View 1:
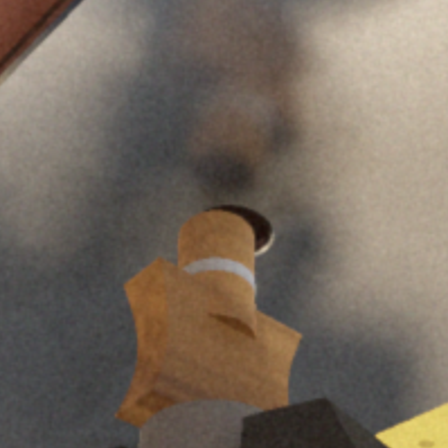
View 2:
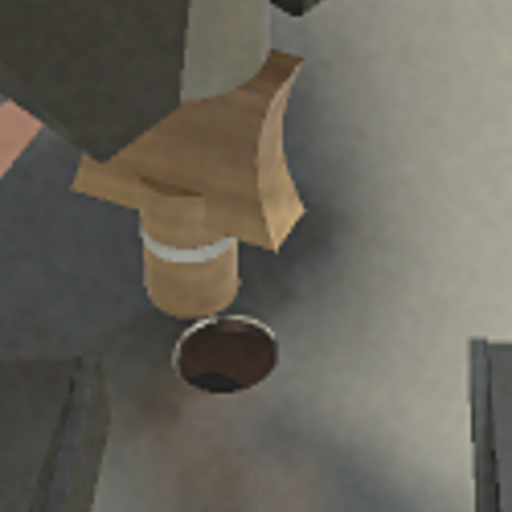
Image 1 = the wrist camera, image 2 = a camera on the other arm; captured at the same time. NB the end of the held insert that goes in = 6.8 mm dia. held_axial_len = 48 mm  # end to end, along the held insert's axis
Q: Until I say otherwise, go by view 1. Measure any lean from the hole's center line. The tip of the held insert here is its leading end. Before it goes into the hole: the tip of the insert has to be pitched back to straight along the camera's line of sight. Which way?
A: Toward the lens
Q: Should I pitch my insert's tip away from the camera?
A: No.
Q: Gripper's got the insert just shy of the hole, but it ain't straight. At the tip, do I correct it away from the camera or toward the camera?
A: Toward
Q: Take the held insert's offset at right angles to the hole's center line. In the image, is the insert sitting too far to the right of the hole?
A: No
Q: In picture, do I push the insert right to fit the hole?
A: Yes
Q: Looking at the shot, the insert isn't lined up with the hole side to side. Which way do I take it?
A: Right
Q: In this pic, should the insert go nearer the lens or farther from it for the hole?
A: Farther
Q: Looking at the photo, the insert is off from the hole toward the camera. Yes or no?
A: Yes
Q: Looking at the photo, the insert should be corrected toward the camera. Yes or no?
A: No
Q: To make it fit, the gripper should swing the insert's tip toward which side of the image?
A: Right
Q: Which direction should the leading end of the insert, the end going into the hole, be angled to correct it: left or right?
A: right
